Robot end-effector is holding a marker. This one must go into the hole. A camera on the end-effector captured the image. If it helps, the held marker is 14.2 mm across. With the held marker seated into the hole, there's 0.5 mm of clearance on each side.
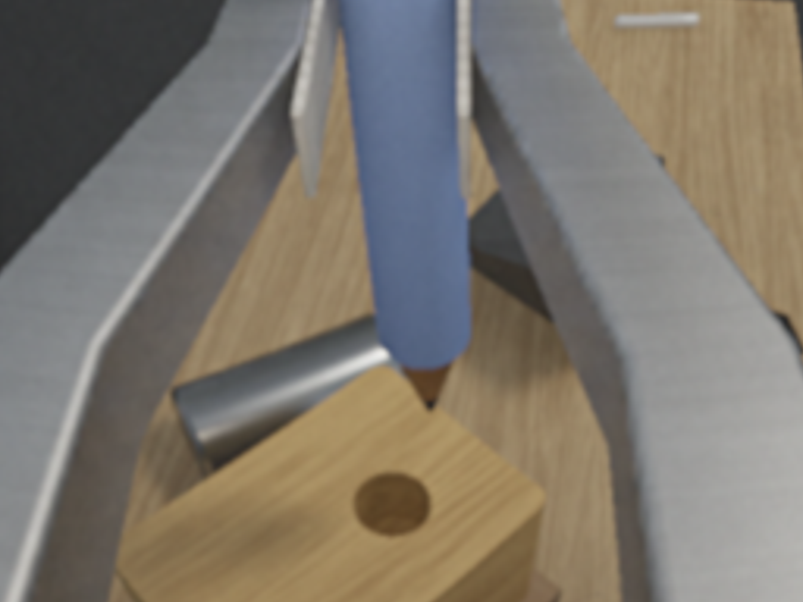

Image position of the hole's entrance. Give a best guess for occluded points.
(392, 503)
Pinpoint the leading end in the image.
(430, 408)
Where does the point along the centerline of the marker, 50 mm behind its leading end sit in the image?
(415, 216)
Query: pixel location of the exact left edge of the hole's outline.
(352, 503)
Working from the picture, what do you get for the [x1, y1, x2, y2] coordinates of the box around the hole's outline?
[352, 471, 431, 536]
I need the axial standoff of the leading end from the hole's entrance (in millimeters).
36 mm
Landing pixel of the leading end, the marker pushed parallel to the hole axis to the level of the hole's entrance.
(430, 502)
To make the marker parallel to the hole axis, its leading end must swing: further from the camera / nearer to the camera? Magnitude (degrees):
0°
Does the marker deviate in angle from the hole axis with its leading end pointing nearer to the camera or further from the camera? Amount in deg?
0°
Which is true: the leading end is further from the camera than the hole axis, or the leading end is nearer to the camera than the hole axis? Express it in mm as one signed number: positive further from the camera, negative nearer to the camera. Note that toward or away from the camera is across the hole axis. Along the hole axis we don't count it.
0
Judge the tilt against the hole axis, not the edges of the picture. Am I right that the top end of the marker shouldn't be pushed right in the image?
No
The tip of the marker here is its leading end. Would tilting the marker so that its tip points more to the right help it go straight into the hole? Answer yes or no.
no
